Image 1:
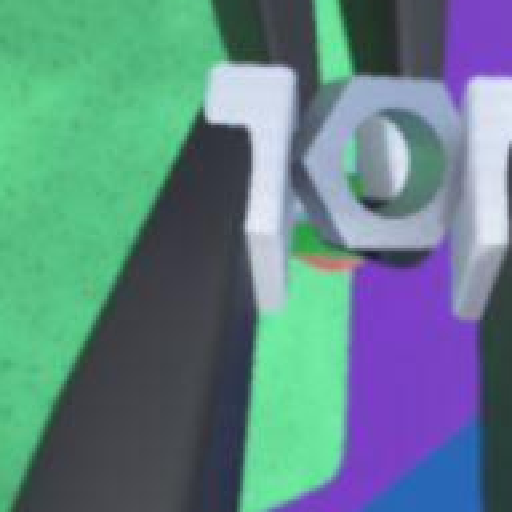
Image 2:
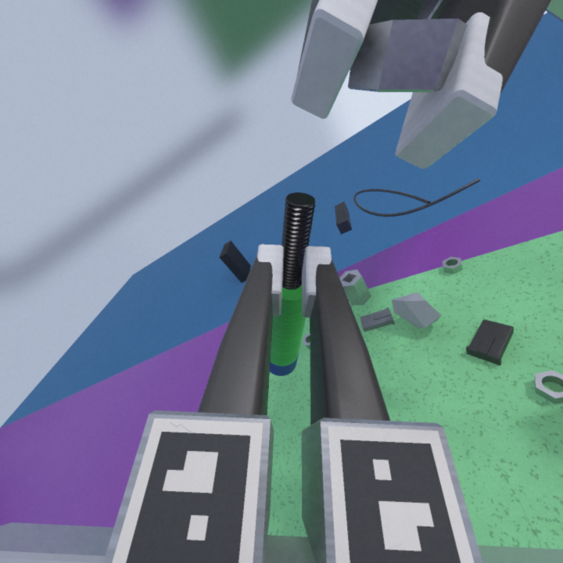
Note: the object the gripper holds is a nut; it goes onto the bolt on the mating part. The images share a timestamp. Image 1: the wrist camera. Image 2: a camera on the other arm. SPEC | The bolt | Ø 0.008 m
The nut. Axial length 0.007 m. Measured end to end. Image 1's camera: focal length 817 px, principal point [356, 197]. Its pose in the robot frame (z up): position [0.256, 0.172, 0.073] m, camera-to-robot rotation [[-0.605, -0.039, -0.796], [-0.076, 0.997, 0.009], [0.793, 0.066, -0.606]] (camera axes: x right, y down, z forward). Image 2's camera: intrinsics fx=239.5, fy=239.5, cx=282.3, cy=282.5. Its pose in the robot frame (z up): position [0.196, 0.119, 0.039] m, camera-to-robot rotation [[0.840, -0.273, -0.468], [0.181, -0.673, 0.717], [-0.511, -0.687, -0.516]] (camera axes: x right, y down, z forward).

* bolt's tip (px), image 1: [405, 236]
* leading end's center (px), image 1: [362, 162]
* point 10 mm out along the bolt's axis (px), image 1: [439, 243]
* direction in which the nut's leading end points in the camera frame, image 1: [-0.37, -0.06, 0.93]
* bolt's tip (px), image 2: [300, 198]
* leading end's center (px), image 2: [395, 89]
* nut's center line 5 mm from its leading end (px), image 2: [406, 44]
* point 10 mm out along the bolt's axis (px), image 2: [306, 154]
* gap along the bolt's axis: 0.0230 m
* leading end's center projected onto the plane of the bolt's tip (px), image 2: [354, 220]
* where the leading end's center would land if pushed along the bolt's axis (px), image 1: [298, 164]
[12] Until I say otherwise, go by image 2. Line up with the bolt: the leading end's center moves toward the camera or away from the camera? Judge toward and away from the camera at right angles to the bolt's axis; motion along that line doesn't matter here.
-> away
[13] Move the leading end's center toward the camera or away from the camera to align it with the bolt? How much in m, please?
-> away, 0.0067 m
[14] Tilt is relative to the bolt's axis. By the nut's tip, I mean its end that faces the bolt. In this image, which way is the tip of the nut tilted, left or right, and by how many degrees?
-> Right, 4 degrees
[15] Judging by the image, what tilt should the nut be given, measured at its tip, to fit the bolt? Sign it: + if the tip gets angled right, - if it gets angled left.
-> -4°
